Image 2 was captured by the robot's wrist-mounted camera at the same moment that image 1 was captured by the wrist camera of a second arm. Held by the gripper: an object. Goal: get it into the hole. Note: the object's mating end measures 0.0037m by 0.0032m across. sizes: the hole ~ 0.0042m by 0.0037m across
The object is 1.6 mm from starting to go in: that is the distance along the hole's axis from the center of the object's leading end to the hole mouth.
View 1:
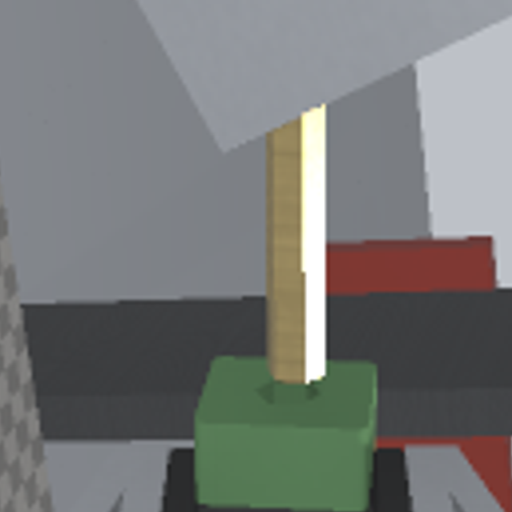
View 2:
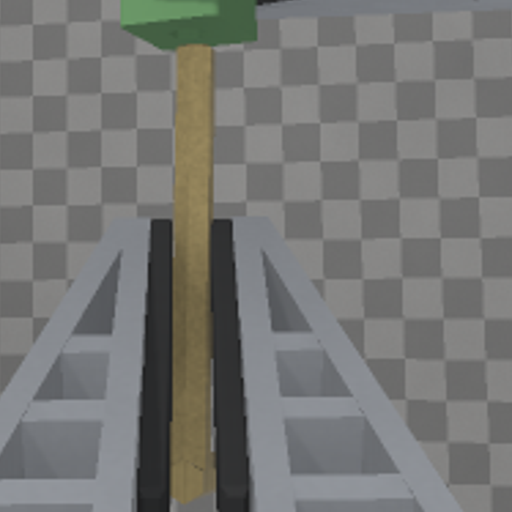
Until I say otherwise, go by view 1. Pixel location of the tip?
[296, 375]
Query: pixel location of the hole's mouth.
[288, 391]
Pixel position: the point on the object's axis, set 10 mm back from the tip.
[295, 220]
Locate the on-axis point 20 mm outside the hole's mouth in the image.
[289, 82]
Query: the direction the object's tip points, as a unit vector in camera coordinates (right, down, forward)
[0.01, 0.96, 0.29]
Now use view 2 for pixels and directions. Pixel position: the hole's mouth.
[189, 33]
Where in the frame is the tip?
[196, 47]
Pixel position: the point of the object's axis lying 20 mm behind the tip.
[193, 260]
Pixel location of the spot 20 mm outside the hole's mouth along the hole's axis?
[190, 243]
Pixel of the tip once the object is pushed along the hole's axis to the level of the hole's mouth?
[196, 31]
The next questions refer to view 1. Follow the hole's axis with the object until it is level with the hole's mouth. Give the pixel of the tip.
[296, 398]
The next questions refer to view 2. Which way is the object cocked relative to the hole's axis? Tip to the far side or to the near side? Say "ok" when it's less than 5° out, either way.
ok
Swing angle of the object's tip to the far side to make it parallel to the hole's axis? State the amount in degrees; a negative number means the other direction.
1
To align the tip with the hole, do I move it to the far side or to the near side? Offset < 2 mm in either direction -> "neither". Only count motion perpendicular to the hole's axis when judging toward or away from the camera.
neither
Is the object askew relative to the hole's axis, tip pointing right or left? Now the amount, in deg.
1° right
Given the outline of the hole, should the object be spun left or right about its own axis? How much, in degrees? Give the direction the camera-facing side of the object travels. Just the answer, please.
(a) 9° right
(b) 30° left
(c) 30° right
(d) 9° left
d
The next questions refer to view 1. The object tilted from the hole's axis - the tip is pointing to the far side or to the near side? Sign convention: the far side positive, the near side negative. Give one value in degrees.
-2
